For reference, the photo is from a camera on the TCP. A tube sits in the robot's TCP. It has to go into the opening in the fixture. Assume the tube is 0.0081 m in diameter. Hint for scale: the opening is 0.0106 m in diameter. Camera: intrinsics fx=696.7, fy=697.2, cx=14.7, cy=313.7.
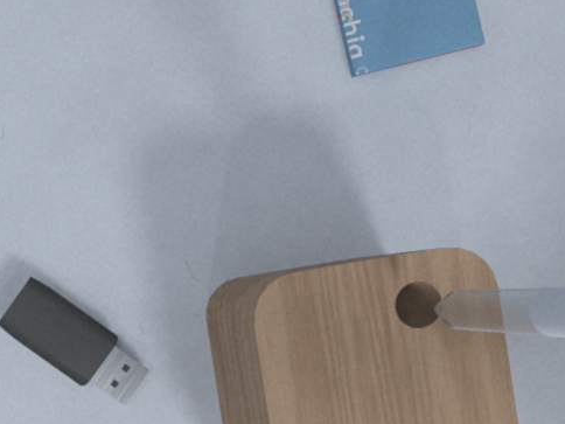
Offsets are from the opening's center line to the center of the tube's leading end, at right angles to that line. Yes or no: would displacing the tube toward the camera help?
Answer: No
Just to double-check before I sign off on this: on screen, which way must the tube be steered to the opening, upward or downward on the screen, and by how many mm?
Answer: Upward, 0.8 mm
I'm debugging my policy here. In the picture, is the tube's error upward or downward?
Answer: Downward
